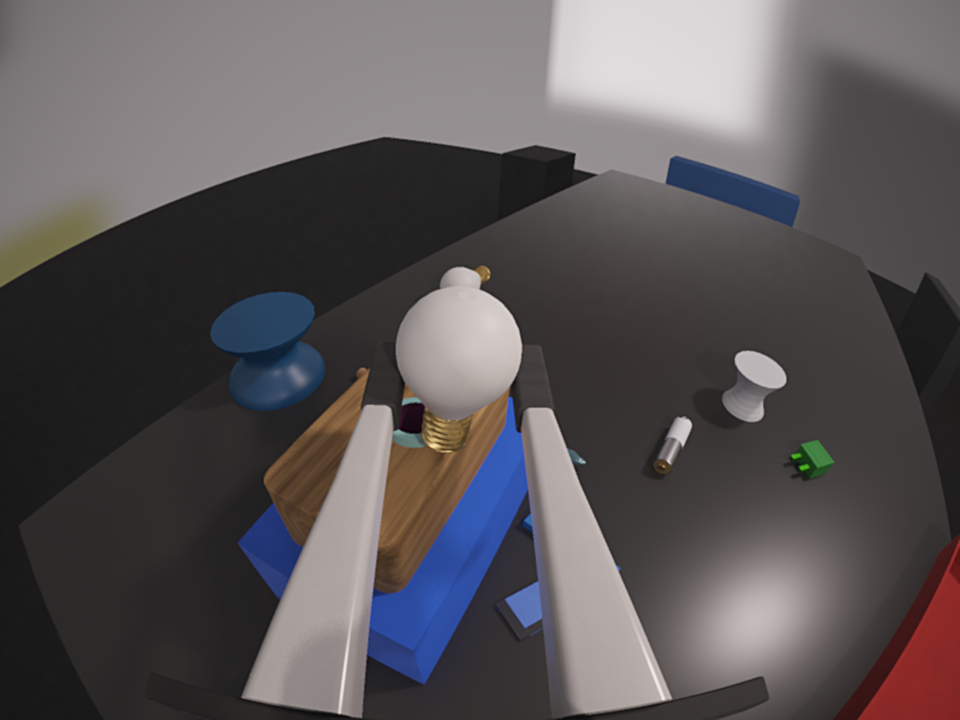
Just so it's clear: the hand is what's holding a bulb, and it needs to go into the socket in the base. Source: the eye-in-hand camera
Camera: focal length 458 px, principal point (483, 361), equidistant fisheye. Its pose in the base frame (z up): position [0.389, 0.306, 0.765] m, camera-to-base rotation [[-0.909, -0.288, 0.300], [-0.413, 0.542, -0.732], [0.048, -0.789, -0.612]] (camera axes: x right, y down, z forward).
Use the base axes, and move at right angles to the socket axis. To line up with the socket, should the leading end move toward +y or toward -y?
-y

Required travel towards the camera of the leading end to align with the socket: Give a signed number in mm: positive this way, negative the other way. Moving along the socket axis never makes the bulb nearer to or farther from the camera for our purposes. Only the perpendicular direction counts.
-14

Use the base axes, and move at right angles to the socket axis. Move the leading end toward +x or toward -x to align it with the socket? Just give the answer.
+x

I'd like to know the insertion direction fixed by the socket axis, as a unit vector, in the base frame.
[0.00, 0.00, -1.00]

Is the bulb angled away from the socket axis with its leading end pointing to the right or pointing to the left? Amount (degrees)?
7° left

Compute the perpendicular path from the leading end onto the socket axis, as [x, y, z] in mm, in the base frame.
[16.7, -6.7, 0.0]

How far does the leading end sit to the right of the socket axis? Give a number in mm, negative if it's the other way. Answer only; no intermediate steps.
+11

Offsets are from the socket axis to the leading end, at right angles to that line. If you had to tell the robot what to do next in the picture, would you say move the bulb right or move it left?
I'd say move it left.

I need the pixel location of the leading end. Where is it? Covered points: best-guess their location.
(444, 436)

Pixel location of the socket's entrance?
(414, 417)

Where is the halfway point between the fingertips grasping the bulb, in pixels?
(458, 355)

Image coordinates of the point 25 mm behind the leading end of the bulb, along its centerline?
(453, 384)

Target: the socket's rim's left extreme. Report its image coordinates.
(392, 418)

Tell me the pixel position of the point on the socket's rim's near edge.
(415, 434)

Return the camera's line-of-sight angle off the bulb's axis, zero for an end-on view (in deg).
43

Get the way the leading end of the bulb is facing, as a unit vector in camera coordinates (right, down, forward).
[-0.16, 0.78, 0.60]

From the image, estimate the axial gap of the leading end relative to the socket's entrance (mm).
4

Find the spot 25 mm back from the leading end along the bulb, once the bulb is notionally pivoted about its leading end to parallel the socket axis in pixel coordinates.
(444, 383)

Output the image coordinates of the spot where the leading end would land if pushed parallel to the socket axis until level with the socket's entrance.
(444, 444)
